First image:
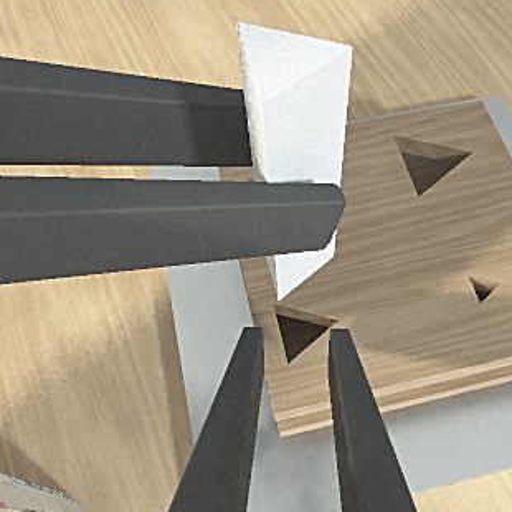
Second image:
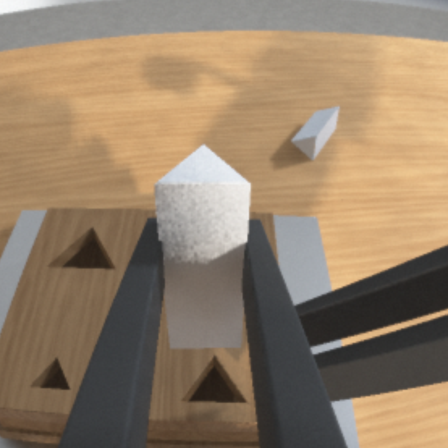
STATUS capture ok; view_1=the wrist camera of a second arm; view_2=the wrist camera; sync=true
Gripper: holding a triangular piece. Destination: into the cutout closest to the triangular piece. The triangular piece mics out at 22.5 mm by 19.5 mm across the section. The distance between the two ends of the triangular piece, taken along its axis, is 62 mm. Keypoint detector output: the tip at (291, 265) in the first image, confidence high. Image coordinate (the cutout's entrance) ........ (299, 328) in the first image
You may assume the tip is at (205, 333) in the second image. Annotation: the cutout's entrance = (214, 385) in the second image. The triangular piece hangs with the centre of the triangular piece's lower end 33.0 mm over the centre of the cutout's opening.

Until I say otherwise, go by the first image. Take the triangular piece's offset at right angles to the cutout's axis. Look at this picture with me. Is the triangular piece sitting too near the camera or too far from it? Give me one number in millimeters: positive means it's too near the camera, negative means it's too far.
-3.4 mm
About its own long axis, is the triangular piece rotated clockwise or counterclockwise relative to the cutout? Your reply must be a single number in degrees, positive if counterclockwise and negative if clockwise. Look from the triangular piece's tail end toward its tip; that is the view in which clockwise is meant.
1
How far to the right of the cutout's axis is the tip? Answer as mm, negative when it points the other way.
-0.7
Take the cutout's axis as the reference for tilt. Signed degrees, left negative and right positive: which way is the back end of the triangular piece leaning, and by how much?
+2°
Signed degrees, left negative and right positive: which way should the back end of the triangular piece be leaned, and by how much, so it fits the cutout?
-2°
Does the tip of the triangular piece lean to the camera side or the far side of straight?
It leans to the camera side, by 2°.
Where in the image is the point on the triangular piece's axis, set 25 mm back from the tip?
(289, 203)
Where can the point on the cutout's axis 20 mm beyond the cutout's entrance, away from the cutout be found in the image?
(296, 298)
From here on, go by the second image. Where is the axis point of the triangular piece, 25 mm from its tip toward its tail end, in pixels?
(204, 277)
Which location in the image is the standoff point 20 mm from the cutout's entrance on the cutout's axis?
(215, 355)
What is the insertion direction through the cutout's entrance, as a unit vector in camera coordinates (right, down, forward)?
[-0.06, 0.70, 0.71]
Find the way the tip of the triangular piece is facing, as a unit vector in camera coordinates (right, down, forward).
[-0.03, 0.73, 0.68]
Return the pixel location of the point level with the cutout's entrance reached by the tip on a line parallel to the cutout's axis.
(205, 385)
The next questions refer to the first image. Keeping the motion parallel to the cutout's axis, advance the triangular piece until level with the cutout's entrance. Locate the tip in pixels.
(297, 319)
